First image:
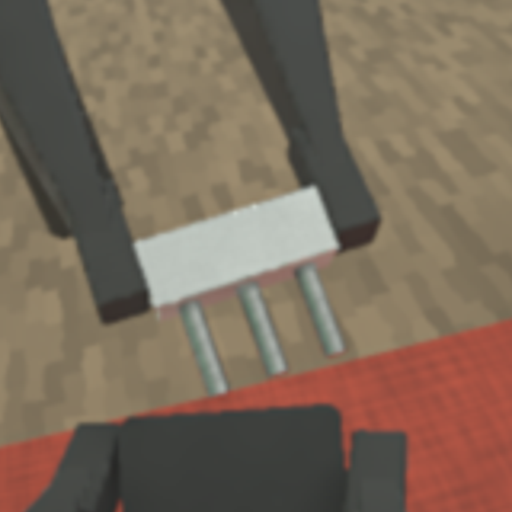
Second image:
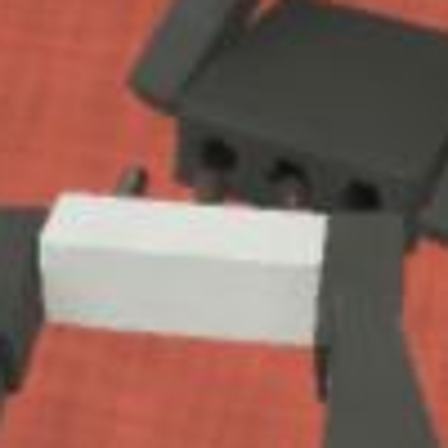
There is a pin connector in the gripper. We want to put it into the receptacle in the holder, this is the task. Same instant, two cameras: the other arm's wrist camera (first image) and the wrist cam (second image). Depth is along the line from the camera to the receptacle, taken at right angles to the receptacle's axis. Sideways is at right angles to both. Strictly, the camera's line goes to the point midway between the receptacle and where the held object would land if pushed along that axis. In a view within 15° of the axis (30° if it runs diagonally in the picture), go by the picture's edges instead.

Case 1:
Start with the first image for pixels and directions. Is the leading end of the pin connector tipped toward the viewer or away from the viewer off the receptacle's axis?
away
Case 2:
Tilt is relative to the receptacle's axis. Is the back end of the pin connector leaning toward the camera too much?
Yes
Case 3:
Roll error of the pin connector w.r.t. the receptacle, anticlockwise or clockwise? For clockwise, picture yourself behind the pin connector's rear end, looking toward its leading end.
anticlockwise
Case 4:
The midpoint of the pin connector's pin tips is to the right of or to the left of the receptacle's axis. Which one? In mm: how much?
right, 9 mm
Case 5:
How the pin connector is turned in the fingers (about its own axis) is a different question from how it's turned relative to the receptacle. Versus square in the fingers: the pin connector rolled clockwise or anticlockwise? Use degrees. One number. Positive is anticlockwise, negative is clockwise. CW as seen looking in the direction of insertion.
-4
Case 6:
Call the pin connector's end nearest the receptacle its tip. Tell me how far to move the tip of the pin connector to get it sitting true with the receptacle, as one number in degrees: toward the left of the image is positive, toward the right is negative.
16°
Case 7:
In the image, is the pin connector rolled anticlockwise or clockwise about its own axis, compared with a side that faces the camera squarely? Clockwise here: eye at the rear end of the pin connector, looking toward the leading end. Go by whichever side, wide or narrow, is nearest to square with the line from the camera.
anticlockwise
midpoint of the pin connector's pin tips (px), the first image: [278, 374]
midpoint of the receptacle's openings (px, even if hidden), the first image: [233, 416]
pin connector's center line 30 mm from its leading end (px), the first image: [228, 233]
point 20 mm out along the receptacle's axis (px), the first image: [228, 316]
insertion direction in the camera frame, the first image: [0.10, 0.94, -0.31]
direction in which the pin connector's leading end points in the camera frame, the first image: [0.36, 0.92, -0.17]
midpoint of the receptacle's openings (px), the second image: [286, 180]
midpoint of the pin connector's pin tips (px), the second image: [213, 183]
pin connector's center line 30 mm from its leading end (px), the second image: [180, 286]
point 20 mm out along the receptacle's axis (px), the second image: [234, 248]
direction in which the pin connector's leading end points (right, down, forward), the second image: [0.02, -0.36, 0.93]
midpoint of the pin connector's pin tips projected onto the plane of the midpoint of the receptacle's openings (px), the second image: [232, 161]
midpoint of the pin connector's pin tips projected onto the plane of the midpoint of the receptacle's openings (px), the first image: [281, 412]
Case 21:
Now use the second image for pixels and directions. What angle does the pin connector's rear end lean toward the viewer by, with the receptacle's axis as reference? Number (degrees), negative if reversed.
13
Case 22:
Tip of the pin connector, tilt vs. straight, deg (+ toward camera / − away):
-13°
